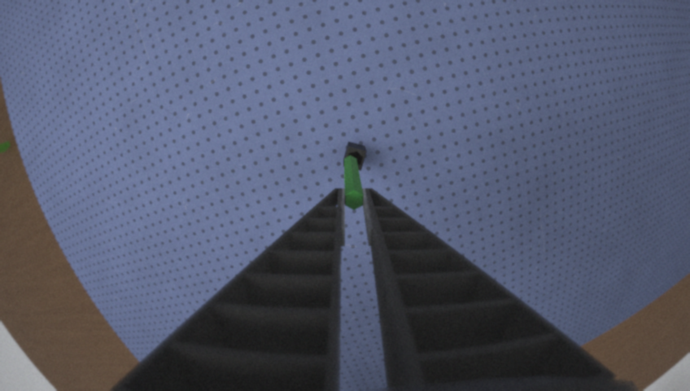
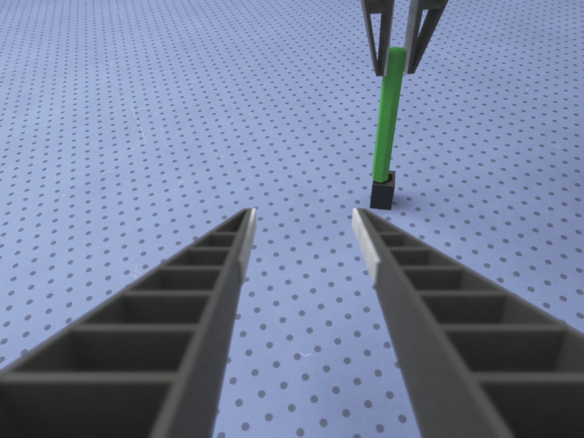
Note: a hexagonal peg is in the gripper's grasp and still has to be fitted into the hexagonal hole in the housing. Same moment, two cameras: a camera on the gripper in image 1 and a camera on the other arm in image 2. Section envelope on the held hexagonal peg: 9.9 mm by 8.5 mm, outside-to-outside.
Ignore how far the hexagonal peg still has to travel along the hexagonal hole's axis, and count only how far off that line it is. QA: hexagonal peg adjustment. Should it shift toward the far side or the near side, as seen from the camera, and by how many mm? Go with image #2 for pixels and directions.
Far side, 2.8 mm
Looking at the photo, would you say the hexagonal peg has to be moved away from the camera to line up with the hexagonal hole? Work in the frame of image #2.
Yes
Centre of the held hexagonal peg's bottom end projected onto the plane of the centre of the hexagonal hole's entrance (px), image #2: (379, 179)
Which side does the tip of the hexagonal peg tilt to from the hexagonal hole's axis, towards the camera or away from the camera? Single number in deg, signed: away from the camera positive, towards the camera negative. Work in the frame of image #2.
-1
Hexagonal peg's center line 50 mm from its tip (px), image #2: (389, 101)
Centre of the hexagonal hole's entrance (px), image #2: (384, 177)
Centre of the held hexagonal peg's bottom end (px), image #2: (379, 178)
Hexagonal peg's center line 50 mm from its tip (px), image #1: (352, 183)
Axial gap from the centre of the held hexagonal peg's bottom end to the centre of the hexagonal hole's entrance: 1.4 mm
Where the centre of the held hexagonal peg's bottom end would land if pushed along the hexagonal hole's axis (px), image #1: (350, 161)
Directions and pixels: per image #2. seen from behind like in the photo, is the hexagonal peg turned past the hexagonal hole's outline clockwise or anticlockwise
anticlockwise
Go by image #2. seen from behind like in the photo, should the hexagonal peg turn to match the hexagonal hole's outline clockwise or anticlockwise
clockwise
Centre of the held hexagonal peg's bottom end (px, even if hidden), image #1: (350, 162)
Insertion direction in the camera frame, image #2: [0.06, 0.69, 0.72]
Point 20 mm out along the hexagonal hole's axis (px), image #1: (356, 166)
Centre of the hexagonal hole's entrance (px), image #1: (354, 158)
